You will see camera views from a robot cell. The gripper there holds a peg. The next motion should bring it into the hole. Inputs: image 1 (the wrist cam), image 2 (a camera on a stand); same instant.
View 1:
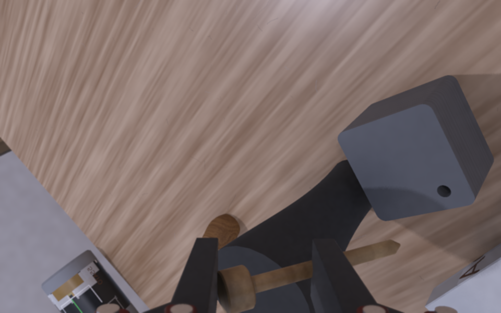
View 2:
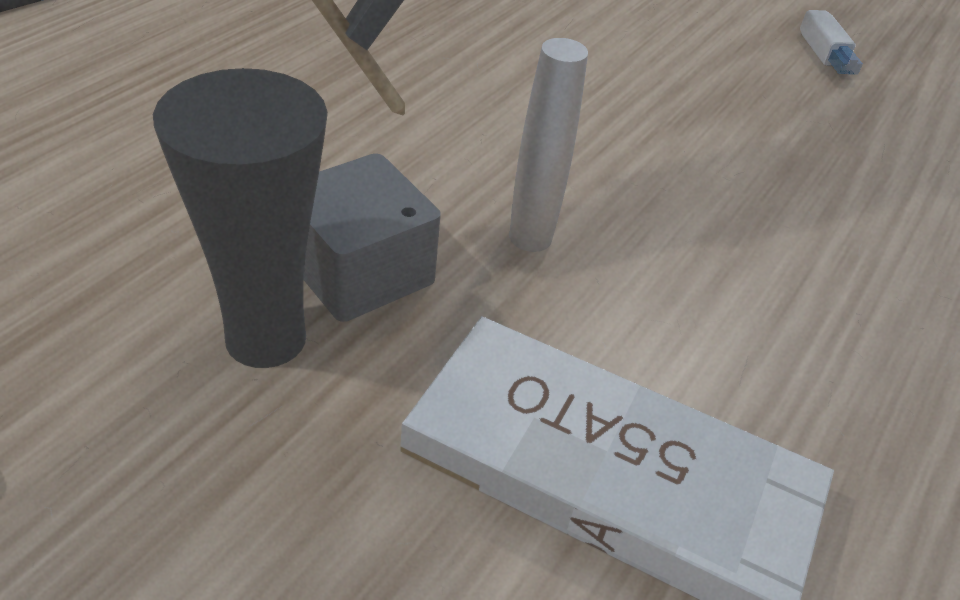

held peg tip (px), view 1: x=399, y=244
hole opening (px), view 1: x=444, y=191
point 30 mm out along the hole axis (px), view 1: x=419, y=232
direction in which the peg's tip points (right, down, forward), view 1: [0.93, -0.17, 0.33]
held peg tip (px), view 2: x=403, y=114
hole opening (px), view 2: x=408, y=212
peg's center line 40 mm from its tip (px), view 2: x=332, y=14
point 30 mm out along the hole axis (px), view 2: x=412, y=143
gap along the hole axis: 40.8 mm
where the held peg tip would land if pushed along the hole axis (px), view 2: x=399, y=210
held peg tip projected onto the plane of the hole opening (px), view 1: x=435, y=187

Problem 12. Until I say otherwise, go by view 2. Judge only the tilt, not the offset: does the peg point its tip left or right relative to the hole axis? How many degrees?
right, 34°

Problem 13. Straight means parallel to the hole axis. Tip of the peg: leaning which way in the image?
Right

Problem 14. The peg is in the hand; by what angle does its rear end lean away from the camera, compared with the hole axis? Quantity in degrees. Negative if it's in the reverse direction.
+2

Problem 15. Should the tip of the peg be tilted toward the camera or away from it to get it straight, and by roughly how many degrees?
Away from the camera, 2°

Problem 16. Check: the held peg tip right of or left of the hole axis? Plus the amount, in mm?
left, 3.4 mm

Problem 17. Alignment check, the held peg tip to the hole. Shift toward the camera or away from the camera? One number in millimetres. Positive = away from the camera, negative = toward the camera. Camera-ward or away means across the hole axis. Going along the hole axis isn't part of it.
-0.6

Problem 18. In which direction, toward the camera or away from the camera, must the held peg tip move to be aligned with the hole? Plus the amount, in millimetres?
toward, 0.6 mm
